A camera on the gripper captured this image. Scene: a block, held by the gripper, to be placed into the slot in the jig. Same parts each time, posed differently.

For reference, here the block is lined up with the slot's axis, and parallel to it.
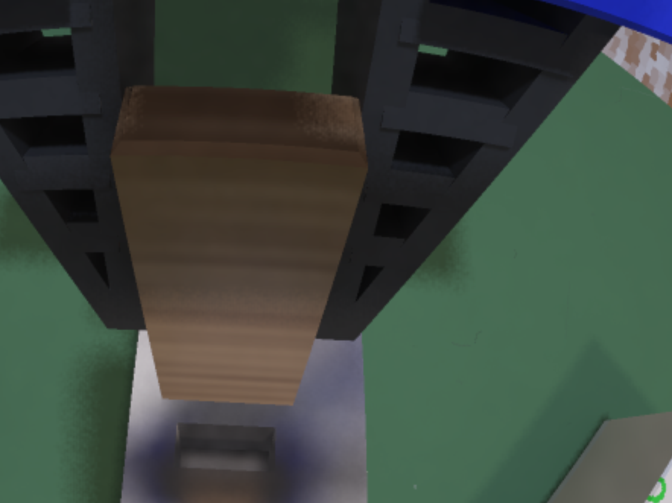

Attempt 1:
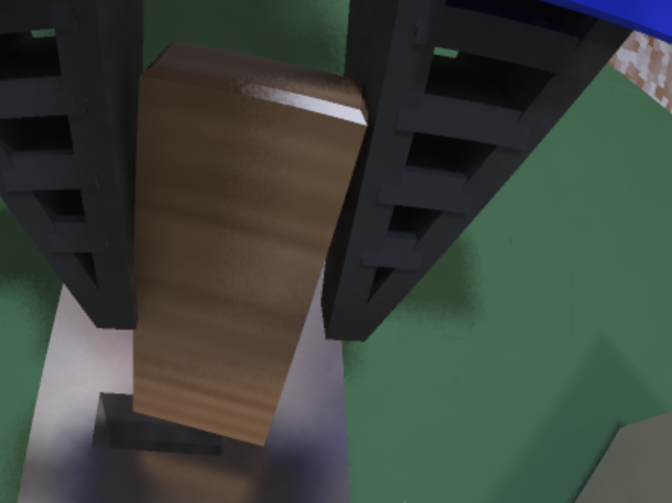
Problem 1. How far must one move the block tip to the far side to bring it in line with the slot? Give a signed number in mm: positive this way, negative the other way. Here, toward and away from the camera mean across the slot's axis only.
0.5

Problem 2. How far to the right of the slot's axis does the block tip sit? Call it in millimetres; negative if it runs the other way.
5.4

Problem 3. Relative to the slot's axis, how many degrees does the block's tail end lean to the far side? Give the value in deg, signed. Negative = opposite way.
7

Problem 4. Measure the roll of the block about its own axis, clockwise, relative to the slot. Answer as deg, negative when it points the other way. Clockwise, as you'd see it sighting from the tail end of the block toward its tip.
12

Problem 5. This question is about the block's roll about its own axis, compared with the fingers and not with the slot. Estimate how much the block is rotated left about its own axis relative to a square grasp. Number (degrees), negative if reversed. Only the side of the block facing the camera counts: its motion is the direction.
11

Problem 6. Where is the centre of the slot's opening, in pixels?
x=160, y=423

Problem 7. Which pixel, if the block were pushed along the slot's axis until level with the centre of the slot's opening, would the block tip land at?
x=203, y=427

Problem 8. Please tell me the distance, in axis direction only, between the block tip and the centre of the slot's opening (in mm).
5.0 mm

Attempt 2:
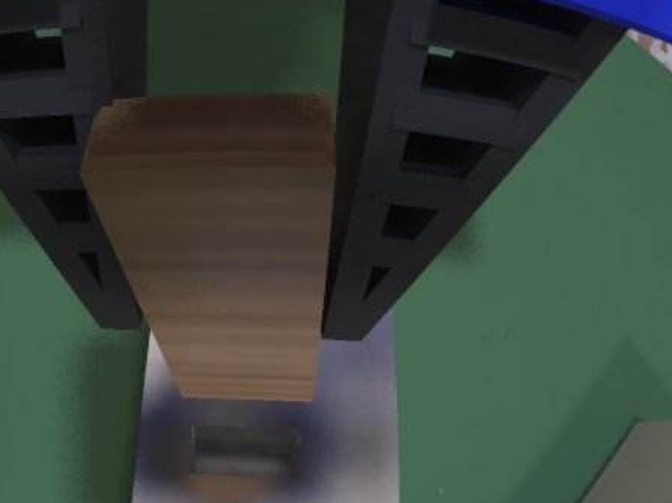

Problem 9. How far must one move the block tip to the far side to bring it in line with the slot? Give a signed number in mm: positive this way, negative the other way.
-3.9

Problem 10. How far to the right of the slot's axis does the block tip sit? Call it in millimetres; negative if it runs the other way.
-1.2

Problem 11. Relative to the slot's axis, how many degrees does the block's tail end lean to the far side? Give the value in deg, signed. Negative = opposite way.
-1

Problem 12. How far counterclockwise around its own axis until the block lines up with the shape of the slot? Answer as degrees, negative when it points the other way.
1

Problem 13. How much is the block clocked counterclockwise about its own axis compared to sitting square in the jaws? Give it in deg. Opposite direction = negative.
-1

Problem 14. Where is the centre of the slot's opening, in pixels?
x=245, y=451

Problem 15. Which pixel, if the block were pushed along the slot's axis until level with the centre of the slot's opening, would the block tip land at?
x=242, y=426

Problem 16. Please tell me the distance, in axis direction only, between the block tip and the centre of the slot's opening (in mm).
20.7 mm

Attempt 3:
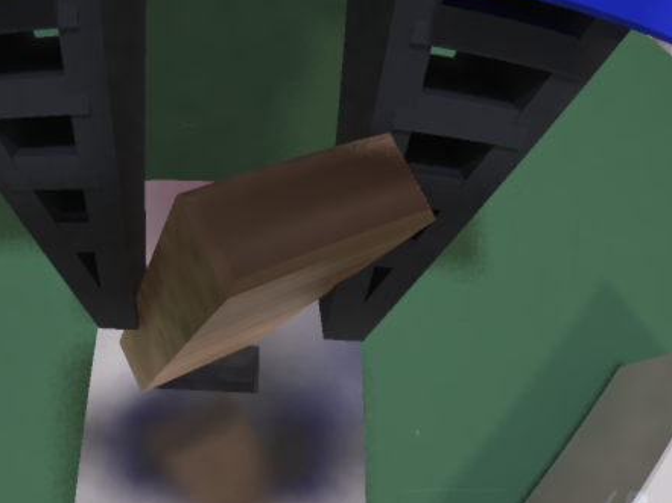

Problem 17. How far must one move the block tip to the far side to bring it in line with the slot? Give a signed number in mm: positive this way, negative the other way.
3.7

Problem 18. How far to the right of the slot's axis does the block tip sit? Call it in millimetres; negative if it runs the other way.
-1.8

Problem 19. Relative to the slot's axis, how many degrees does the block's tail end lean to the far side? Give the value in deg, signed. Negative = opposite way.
-16

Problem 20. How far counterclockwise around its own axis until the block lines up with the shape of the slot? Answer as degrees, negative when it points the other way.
-31

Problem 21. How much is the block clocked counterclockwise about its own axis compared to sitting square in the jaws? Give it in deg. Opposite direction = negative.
29

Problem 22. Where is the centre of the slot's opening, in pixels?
x=202, y=366

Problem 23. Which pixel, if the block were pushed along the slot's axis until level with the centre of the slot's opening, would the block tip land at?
x=191, y=389

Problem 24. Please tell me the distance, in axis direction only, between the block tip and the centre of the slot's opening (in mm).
15.2 mm

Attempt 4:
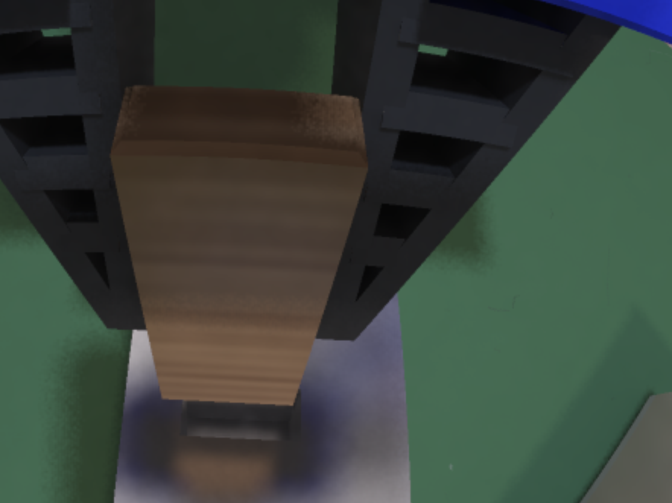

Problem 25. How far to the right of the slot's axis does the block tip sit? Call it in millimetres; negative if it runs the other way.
-2.0

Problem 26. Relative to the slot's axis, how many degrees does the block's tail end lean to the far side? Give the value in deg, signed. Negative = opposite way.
0

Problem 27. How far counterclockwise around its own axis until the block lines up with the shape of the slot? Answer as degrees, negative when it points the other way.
0

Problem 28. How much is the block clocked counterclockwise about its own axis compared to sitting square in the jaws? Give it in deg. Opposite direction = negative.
0

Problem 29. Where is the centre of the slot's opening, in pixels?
x=241, y=412

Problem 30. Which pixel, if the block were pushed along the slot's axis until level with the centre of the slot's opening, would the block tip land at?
x=227, y=411

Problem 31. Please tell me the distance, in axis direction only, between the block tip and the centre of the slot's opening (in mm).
11.6 mm
